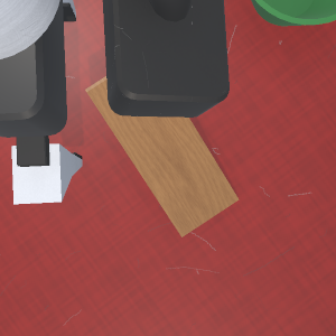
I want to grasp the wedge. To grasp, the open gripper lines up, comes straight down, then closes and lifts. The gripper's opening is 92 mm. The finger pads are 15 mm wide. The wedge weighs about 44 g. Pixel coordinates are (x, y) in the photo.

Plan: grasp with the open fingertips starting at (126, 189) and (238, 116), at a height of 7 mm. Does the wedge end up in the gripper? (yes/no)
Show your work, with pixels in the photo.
Way in: clear.
The fingers overlap it by 6 mm from their tips.
Width at the pads: 48 mm
Once gripped, the pads press on it about 5° from head-on.
Weight: about 44 g
Center of mass: (153, 130), 24 mm horizontally from the middle of where it's gripped
The pads can hold that.
Answer: yes
